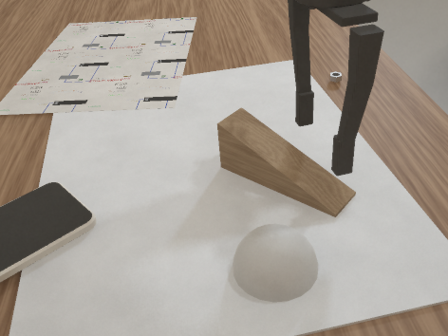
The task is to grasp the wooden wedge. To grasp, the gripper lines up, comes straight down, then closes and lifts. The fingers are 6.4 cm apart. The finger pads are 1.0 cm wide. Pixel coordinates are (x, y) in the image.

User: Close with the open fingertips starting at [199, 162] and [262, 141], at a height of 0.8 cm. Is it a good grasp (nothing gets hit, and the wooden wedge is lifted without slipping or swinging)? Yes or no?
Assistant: No
